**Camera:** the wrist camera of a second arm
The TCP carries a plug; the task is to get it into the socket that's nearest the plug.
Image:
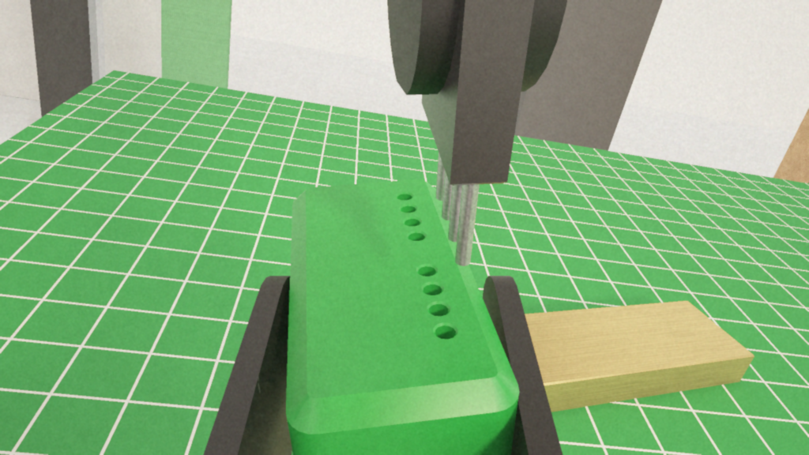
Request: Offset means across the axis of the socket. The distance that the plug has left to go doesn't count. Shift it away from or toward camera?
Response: Away

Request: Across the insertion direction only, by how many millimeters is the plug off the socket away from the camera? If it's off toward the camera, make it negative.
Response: -1.6 mm
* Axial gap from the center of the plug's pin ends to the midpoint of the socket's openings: 9.9 mm

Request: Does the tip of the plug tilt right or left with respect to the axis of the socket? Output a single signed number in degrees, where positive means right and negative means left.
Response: -3

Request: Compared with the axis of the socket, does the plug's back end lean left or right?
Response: Right
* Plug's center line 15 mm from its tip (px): (465, 75)
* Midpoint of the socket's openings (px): (435, 298)
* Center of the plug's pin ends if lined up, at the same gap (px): (436, 218)
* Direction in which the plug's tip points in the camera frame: [-0.03, 0.81, 0.58]
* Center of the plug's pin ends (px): (451, 226)

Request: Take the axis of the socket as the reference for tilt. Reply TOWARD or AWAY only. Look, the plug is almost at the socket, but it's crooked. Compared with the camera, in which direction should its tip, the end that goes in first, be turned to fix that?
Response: TOWARD

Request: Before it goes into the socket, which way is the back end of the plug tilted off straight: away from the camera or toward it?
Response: The back end is tilted 4° toward the camera.

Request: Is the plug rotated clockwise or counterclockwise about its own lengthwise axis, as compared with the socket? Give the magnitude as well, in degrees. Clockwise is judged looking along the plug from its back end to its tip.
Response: Clockwise, 1°
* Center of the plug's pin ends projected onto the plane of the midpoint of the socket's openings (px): (449, 308)
